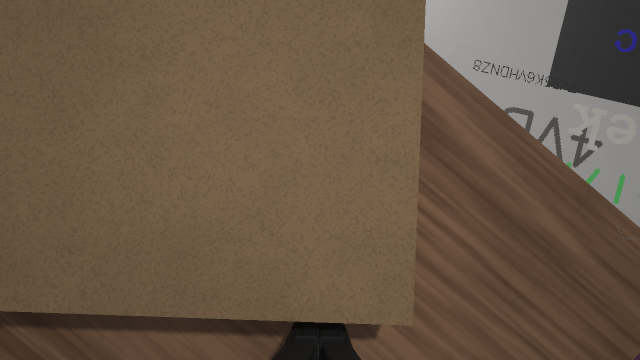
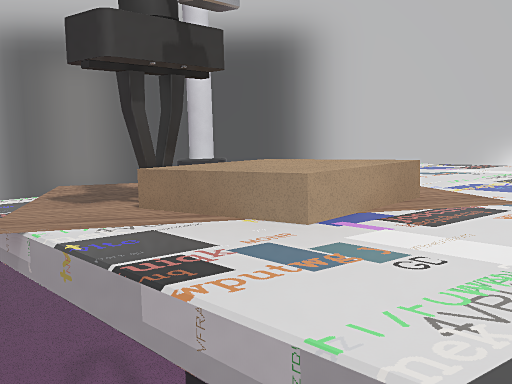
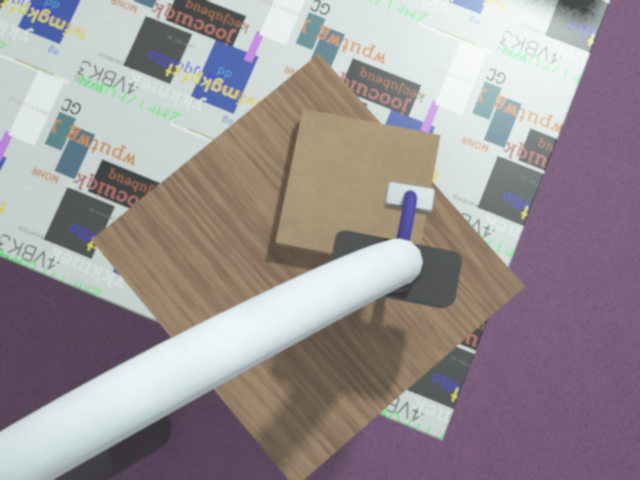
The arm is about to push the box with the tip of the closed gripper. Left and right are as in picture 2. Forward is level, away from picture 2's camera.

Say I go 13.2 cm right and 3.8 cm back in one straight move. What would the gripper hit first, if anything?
The box
